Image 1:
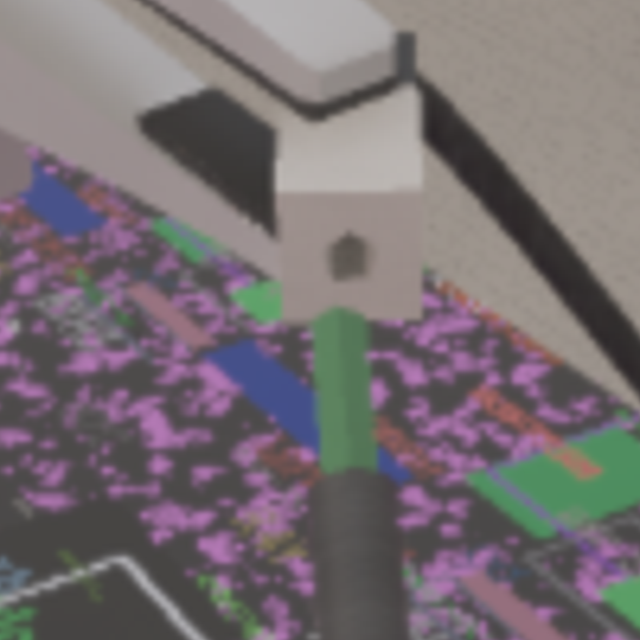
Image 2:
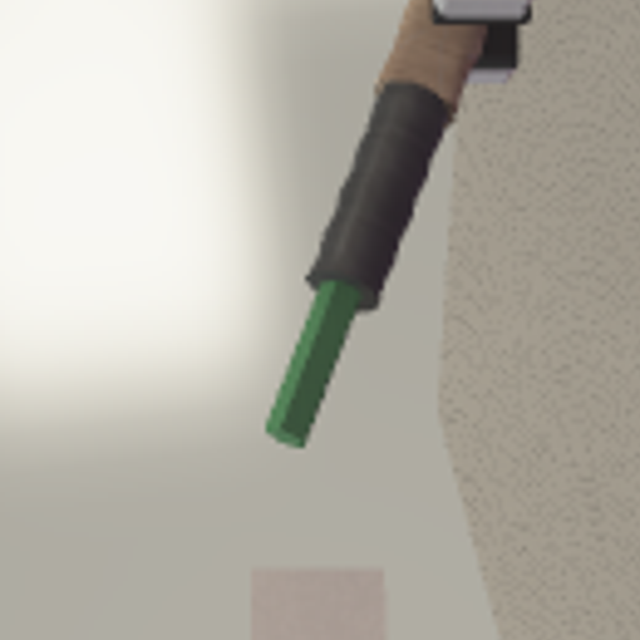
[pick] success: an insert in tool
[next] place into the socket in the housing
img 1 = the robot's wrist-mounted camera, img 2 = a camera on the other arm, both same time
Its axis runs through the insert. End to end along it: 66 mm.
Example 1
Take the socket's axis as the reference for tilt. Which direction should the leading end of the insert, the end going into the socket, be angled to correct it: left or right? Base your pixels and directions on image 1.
right
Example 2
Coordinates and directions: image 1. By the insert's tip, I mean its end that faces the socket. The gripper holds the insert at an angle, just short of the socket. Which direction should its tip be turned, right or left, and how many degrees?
Right, 4 degrees
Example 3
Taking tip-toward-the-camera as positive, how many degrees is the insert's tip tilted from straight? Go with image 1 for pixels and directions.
20 degrees
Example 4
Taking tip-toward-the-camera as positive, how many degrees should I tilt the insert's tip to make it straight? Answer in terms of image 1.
-20 degrees
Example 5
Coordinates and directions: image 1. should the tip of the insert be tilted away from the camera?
yes
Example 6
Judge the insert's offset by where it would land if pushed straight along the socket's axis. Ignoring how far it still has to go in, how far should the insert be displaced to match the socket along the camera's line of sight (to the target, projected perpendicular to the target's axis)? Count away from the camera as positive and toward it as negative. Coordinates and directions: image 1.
+2.7 mm
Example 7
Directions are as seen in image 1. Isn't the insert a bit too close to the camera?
Yes
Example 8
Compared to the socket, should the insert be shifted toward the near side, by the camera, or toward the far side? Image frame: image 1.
Toward the far side, 2.7 mm.
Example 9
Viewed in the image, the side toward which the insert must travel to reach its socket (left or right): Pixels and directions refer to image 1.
Right
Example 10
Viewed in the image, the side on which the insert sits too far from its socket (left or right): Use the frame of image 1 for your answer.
Left
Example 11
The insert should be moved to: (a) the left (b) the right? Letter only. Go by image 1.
b
